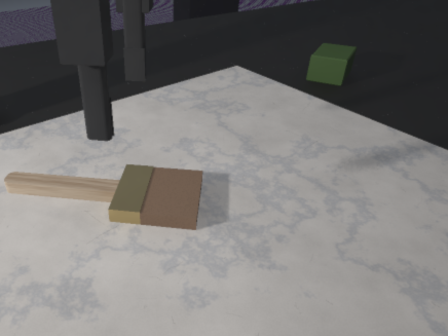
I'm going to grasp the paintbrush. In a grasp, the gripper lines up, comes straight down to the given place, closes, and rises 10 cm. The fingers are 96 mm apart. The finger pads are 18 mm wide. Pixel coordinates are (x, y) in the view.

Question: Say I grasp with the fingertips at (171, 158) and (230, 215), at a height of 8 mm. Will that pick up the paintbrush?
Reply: No.
